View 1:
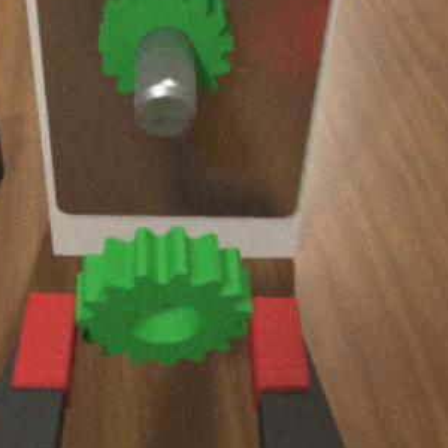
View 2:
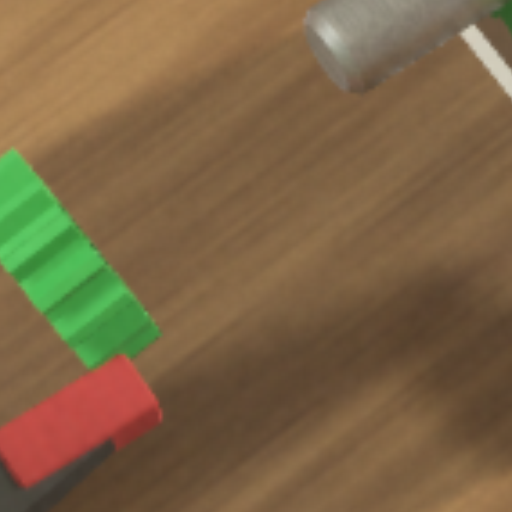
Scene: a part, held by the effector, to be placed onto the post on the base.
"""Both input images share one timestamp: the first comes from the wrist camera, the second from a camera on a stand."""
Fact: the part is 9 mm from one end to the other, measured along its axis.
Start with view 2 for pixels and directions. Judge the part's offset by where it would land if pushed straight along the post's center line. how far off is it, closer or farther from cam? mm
farther, 7.9 mm
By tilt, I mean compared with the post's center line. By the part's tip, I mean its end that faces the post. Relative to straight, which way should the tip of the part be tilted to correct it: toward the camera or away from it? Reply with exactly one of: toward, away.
away
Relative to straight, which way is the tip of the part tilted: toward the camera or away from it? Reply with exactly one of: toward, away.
toward
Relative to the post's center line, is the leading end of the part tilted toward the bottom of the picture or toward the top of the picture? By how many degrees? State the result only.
5.8° up
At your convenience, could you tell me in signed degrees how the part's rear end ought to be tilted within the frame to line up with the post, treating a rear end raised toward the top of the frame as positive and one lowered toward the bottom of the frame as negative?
+5.8°
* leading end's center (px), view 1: (163, 277)
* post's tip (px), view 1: (165, 115)
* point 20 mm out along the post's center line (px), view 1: (165, 182)
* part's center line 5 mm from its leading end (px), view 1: (164, 302)
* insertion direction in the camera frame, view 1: [-0.03, -0.69, 0.72]
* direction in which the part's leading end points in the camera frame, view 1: [-0.06, -0.80, 0.59]
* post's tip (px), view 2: (325, 57)
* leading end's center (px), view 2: (88, 241)
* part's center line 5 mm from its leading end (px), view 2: (54, 267)
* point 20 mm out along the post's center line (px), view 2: (183, 147)
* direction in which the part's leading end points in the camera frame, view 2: [0.78, -0.62, 0.05]
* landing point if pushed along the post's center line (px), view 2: (329, 89)
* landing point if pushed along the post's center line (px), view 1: (164, 152)
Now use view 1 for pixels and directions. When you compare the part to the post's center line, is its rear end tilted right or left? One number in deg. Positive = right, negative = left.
2.0
